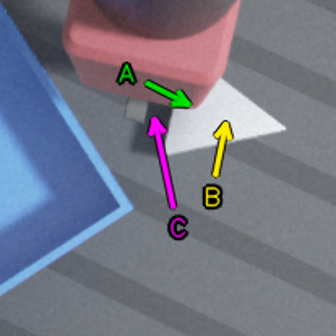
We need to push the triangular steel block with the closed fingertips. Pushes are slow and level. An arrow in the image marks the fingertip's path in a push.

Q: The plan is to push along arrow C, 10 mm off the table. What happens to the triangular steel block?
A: It slides, and turns clockwise by about 40° (seen from above).
